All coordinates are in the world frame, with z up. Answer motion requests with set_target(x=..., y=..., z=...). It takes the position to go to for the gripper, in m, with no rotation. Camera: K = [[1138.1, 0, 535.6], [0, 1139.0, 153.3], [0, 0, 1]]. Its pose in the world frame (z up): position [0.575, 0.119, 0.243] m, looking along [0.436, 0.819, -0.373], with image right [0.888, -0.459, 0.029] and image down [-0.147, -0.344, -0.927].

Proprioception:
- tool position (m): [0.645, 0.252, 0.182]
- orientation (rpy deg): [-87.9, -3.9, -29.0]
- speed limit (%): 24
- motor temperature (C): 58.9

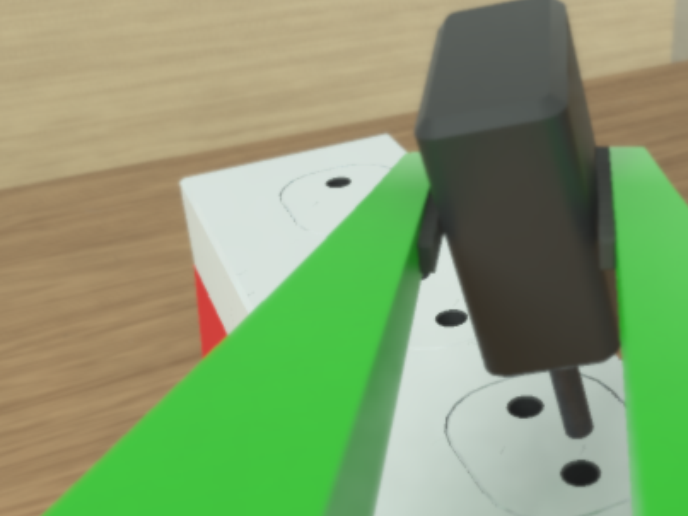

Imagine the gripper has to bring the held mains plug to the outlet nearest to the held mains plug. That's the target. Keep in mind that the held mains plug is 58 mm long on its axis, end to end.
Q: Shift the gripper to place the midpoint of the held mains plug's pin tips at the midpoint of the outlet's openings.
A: set_target(x=0.642, y=0.254, z=0.173)

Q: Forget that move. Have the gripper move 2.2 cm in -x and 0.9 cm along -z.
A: set_target(x=0.623, y=0.252, z=0.173)
